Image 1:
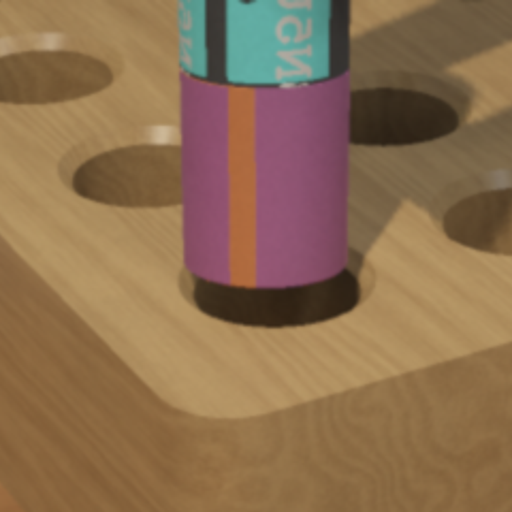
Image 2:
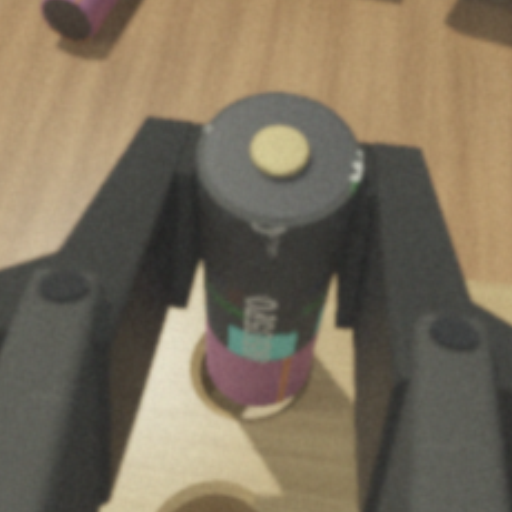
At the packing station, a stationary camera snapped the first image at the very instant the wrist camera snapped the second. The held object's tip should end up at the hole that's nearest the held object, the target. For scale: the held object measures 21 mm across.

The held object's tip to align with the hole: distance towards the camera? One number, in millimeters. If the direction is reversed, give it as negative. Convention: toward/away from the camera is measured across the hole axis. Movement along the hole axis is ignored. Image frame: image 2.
0.2
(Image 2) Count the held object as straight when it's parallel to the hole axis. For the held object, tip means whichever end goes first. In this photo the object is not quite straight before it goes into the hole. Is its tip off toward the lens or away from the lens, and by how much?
Away from the lens, 8°
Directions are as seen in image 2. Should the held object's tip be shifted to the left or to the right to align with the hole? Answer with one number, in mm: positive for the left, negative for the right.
1.8
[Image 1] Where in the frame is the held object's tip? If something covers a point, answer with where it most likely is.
(265, 263)
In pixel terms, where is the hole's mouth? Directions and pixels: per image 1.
(277, 278)
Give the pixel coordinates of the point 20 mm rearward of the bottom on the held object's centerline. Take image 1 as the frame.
(264, 107)
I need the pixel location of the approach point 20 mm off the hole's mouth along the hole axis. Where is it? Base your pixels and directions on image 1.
(273, 133)
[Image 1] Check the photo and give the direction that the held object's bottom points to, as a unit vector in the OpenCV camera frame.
[-0.01, 0.87, 0.49]
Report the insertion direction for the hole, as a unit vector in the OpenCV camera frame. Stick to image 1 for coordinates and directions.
[0.01, 0.78, 0.63]
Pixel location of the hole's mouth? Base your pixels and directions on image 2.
(251, 363)
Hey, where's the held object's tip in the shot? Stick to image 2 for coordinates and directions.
(258, 357)
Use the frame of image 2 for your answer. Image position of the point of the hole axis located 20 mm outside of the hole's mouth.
(241, 313)
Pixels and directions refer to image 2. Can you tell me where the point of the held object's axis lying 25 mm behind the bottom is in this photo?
(264, 305)
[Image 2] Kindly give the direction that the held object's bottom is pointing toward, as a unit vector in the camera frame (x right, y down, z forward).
[-0.03, 0.48, 0.88]
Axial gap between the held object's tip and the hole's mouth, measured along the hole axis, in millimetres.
1.7 mm
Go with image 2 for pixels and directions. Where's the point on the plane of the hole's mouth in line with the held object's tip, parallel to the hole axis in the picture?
(259, 361)
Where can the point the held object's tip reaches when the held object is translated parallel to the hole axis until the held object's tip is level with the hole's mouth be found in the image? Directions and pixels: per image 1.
(265, 275)
